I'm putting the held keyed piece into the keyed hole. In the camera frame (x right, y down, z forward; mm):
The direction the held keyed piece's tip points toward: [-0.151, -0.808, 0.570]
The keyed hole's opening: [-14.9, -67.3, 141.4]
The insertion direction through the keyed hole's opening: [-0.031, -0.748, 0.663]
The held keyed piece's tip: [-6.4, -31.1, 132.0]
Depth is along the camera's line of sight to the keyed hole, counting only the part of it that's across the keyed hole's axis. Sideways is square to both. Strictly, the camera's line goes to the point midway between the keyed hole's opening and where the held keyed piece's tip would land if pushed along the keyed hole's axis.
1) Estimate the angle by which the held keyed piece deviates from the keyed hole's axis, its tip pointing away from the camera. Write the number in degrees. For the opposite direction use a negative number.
-6
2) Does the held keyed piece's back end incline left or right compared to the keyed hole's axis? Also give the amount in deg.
8° right
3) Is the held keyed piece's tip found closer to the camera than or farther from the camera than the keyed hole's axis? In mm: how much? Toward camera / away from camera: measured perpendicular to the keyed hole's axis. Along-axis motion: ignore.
16 mm farther
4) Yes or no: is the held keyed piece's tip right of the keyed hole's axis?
yes
